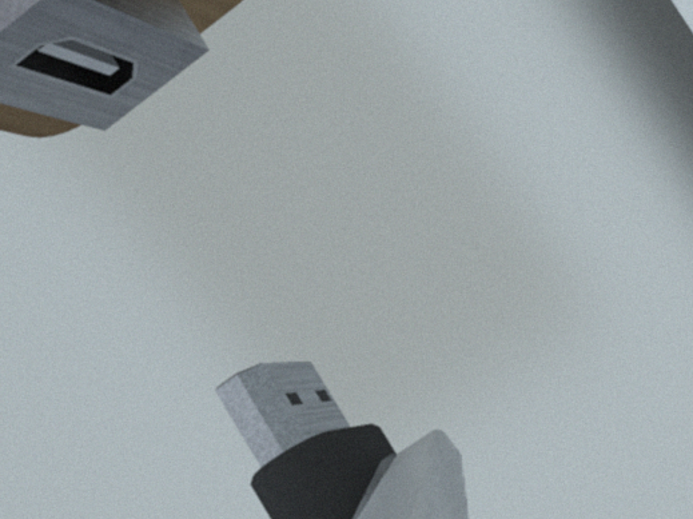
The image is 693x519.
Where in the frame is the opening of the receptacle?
(84,66)
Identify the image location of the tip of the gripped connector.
(269,373)
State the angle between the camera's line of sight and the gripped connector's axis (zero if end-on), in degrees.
76
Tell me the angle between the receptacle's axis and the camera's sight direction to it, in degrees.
61
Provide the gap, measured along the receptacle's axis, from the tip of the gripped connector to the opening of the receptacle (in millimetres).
37.5
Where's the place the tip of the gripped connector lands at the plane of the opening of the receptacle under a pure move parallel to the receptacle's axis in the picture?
(82,62)
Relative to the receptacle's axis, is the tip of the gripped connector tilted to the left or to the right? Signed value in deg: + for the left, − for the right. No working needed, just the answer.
0
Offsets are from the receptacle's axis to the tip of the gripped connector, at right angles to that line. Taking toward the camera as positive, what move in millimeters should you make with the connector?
-0.9 mm
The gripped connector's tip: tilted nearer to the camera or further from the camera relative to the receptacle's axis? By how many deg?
0°
